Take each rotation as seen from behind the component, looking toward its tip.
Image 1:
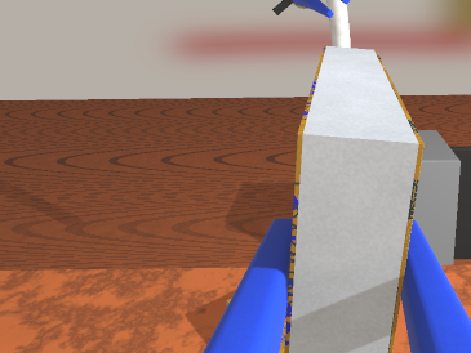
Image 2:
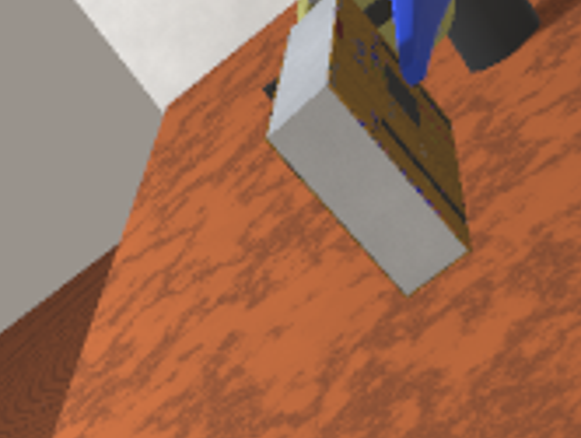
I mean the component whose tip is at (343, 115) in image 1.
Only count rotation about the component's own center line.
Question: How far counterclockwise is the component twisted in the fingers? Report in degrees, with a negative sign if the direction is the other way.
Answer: -5

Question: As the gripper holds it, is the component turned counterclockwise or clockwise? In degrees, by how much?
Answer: Clockwise, 5 degrees
